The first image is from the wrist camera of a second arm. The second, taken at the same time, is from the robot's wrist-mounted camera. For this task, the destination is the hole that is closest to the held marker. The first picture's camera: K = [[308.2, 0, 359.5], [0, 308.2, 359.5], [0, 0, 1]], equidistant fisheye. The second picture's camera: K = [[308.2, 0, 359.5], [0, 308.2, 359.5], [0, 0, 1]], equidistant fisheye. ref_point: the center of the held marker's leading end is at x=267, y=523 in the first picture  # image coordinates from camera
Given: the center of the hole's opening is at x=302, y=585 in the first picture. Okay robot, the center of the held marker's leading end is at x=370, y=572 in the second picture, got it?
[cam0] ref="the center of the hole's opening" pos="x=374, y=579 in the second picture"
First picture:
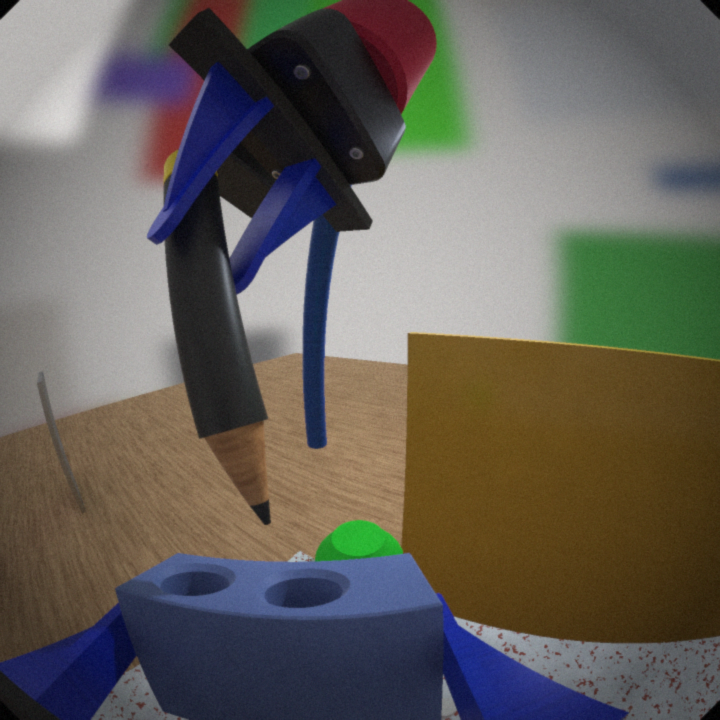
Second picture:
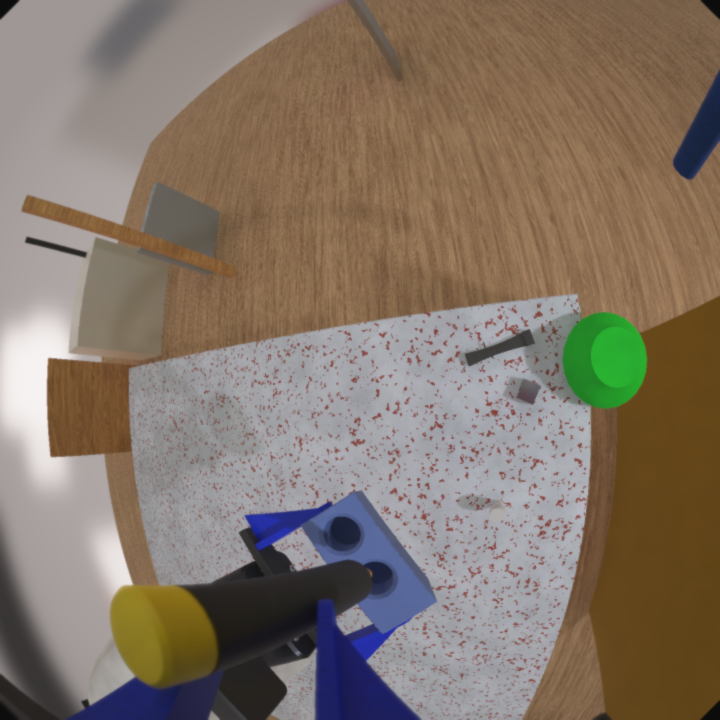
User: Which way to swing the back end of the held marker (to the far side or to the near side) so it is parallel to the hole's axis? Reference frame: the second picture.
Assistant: far side
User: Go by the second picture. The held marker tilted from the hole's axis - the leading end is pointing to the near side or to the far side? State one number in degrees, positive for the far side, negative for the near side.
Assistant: 3
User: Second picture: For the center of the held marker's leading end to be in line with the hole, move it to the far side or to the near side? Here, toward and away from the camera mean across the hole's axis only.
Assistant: far side
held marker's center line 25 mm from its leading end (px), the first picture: x=234, y=429
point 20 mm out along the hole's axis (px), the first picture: x=293, y=510
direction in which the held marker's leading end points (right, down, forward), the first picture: [0.30, 0.95, -0.10]
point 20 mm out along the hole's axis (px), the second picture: x=372, y=592
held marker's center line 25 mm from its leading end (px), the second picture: x=349, y=581
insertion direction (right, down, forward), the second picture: [0.10, 0.39, 0.91]
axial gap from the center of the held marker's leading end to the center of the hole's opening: 15.6 mm
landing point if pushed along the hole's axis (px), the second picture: x=372, y=563
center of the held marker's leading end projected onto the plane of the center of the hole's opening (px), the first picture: x=275, y=578
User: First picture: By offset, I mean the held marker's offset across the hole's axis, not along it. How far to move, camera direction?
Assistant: 5.8 mm toward the camera.
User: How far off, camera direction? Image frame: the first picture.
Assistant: 5.8 mm too far from the camera.
